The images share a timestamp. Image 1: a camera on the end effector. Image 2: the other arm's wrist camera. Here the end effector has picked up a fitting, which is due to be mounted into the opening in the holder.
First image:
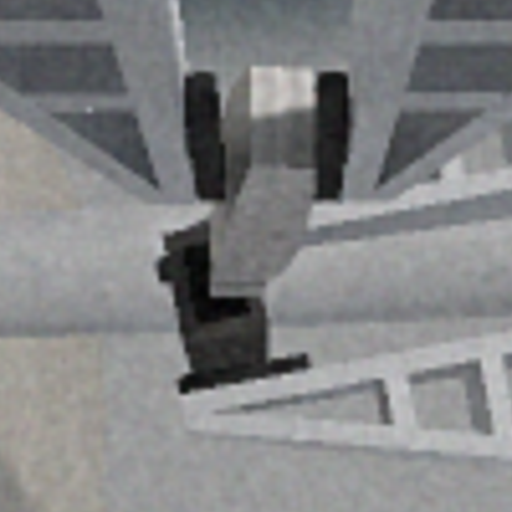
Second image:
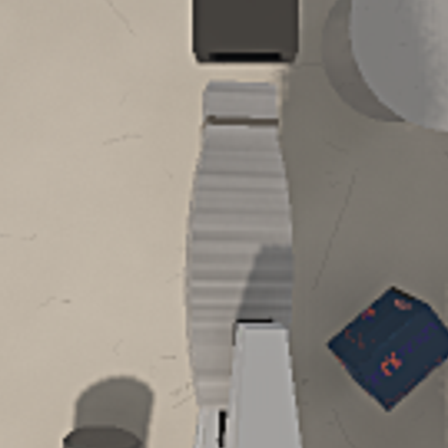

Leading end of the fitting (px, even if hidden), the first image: (234, 260)
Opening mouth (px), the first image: (215, 280)
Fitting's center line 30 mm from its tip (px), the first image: (270, 152)
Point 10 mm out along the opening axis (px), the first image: (211, 255)
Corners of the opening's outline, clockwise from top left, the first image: (182, 247), (234, 238), (248, 314), (196, 323)
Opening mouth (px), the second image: (245, 57)
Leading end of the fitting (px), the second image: (239, 87)
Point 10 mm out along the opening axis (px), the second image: (245, 137)
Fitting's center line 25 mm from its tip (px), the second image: (237, 297)
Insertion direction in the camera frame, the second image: [0.00, -1.00, 0.08]
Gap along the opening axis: 4.1 mm
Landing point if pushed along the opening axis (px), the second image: (239, 54)
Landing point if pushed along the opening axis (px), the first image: (235, 270)

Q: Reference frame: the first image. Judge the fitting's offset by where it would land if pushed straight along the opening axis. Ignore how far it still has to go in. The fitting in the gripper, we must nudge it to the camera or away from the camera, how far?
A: To the camera, 0.9 mm.

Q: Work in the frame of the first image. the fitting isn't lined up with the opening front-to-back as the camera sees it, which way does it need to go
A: forward, toward the camera

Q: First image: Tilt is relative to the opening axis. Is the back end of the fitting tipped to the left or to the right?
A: right

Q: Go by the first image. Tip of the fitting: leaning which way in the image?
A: Left

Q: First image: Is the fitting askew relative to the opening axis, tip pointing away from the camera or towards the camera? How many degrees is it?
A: Towards, 1°

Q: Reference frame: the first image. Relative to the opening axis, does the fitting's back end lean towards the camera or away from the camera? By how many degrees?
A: Away, 1°

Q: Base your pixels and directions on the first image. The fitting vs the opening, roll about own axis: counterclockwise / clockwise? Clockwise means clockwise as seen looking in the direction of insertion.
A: Clockwise
